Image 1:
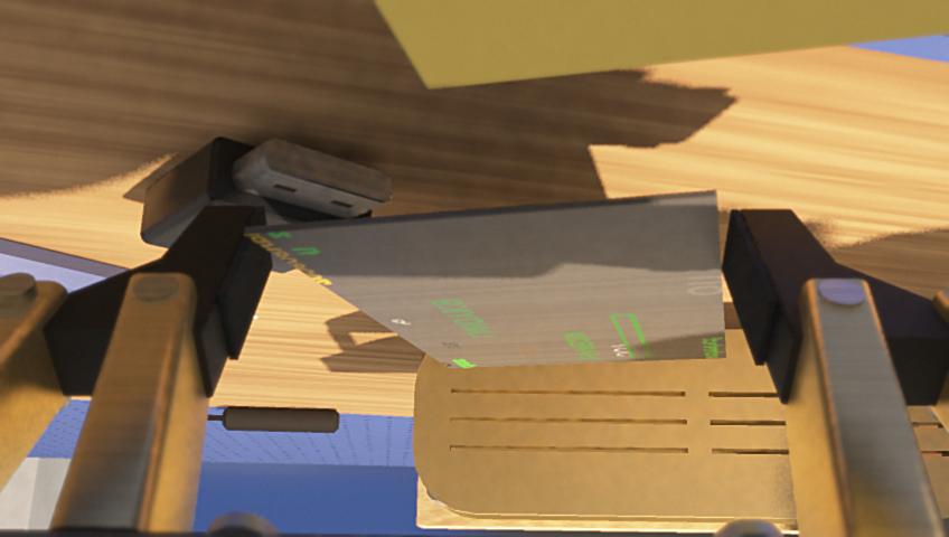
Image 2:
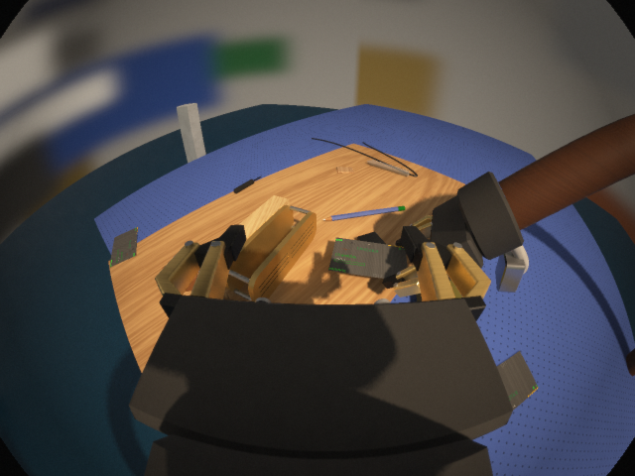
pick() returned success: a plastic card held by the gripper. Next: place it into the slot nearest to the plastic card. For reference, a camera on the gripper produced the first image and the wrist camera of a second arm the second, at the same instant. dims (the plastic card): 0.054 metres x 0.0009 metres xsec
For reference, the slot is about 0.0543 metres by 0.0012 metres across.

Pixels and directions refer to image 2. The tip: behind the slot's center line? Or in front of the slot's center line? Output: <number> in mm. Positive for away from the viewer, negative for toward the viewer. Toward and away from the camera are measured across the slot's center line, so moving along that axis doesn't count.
-0.1
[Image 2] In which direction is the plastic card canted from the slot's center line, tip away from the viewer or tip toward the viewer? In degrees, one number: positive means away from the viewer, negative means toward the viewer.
-10
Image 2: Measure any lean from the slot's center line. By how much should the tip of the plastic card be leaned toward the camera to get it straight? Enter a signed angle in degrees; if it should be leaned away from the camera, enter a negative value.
-10°
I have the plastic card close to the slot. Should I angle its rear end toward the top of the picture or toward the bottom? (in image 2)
Bottom
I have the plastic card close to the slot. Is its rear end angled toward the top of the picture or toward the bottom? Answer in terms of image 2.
Top
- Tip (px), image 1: [582, 361]
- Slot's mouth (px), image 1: [567, 392]
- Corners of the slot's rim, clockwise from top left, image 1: [455, 388], [680, 391], [680, 396], [455, 394]
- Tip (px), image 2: [332, 252]
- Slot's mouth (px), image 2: [303, 242]
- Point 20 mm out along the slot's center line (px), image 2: [318, 248]
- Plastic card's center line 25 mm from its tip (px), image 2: [354, 255]
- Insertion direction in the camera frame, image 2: [-0.90, -0.29, 0.32]
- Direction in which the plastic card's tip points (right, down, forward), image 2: [-0.98, -0.14, 0.15]
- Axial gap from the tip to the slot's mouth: 37.4 mm
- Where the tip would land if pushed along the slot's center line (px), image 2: [303, 242]
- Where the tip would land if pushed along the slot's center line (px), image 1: [568, 392]
